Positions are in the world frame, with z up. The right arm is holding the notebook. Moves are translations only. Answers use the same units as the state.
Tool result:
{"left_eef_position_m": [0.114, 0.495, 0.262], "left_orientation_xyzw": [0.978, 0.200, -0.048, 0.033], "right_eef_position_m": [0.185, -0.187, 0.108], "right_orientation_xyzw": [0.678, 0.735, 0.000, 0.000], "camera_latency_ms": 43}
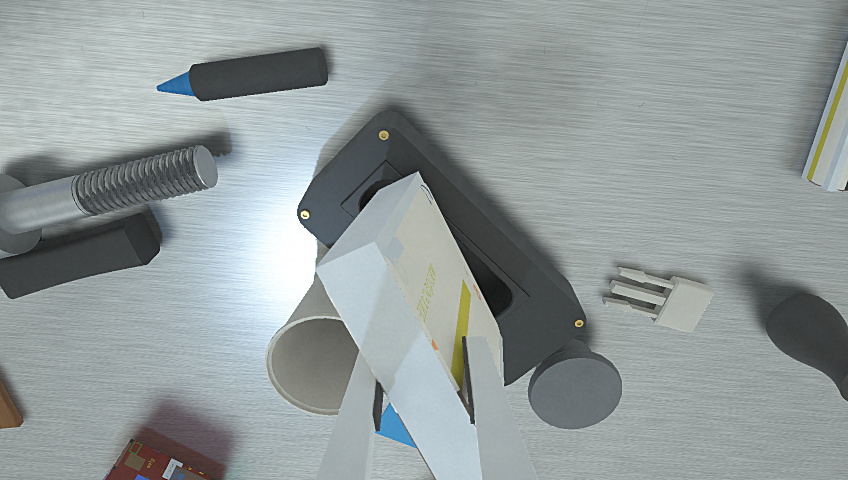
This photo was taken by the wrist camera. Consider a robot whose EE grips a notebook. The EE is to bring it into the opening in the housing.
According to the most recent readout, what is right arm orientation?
[0.678, 0.735, 0.000, 0.000]
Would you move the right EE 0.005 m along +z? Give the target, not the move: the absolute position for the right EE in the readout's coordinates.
[0.185, -0.187, 0.113]
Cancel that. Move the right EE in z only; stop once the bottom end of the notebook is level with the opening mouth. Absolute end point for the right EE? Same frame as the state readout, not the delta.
[0.185, -0.187, 0.100]
